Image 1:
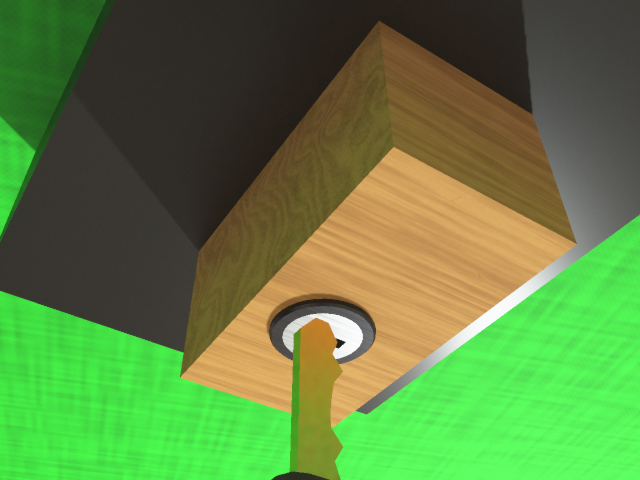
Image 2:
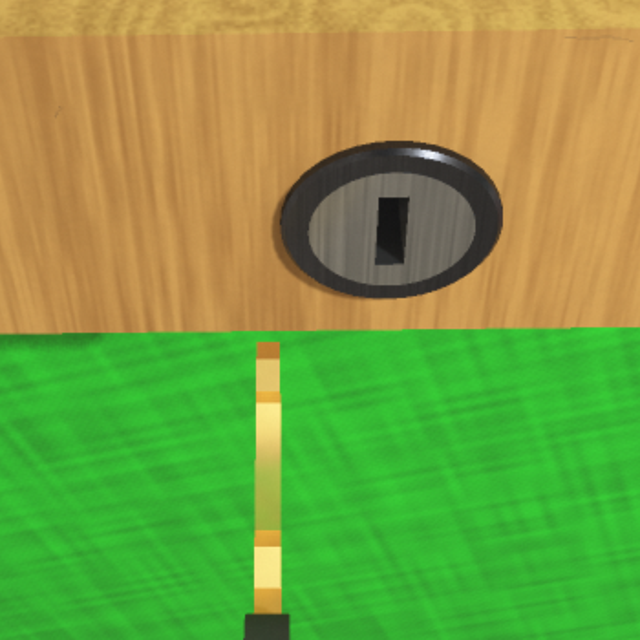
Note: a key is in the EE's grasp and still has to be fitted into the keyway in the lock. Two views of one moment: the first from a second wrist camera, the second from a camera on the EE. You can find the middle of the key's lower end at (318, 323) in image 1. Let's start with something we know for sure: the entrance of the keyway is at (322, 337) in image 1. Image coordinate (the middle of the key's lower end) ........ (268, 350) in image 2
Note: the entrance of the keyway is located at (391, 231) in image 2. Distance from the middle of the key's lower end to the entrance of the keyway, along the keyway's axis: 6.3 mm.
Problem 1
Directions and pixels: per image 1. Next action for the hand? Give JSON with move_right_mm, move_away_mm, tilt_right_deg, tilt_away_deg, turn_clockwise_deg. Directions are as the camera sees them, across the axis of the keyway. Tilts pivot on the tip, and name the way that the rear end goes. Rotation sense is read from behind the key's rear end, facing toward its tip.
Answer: {"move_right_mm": 0.6, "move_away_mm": 12.6, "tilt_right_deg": 0, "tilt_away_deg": 0, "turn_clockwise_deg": -1}
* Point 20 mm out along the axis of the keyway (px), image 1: (323, 446)
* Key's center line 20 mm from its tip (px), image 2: (267, 573)
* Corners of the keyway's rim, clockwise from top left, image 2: (378, 196), (409, 196), (403, 264), (374, 264)
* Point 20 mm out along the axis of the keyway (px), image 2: (409, 439)
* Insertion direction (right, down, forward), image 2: [0.00, -0.72, 0.69]
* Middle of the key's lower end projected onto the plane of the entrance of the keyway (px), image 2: (268, 291)
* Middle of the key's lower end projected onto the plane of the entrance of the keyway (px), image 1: (318, 290)
